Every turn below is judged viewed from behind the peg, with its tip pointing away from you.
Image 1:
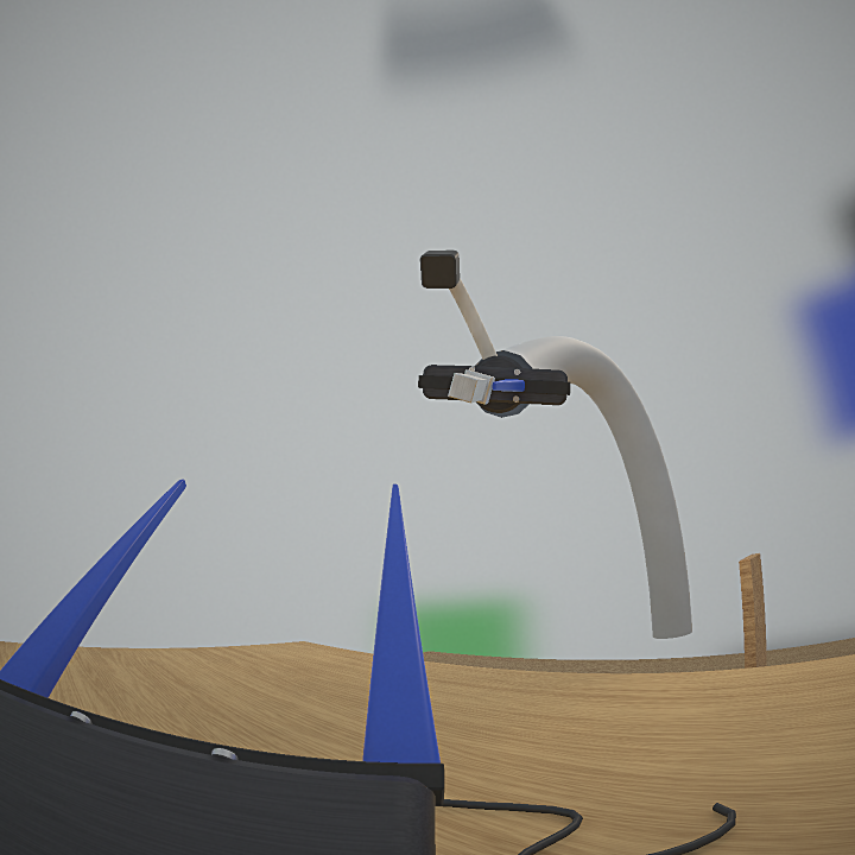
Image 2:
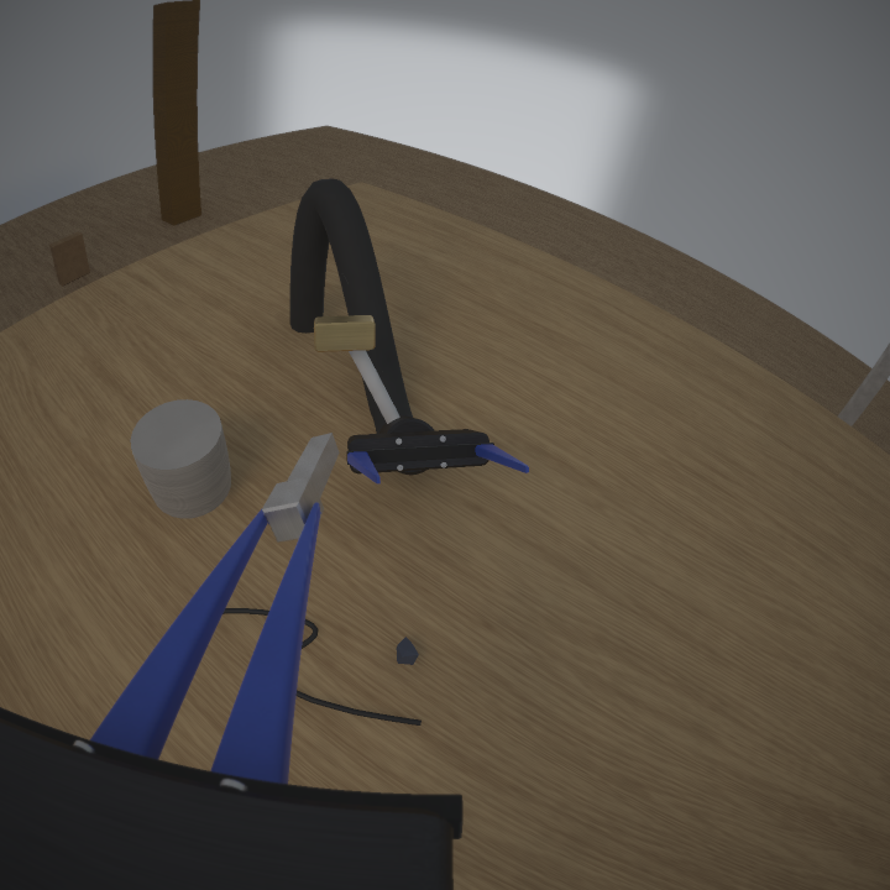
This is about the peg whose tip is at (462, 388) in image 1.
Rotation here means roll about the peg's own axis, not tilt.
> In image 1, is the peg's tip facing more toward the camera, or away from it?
Toward
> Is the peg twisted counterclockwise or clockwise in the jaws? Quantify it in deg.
13.7° counterclockwise
